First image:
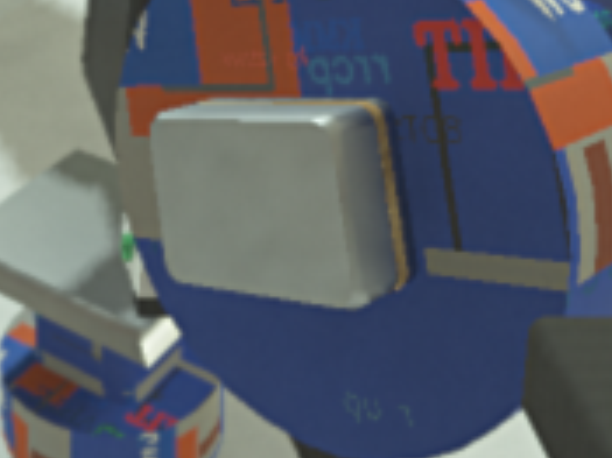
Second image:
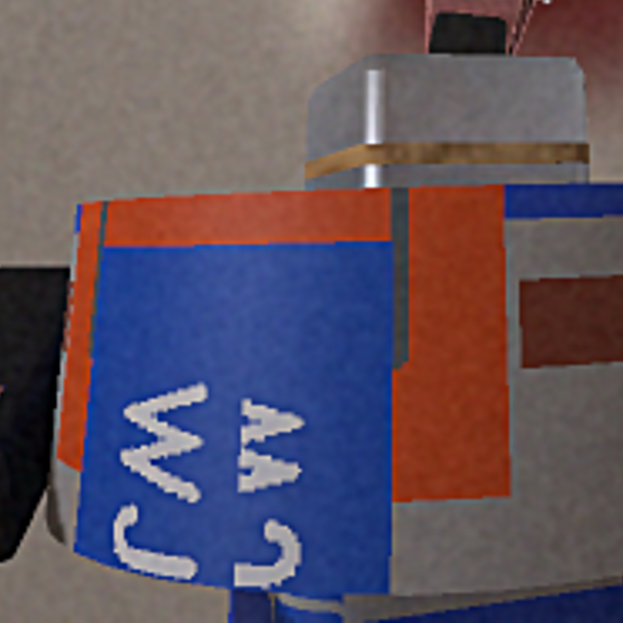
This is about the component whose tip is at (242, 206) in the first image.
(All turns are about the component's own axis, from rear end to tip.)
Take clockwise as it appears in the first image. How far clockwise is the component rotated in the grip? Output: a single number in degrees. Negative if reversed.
-20

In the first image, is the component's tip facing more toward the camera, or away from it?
Toward
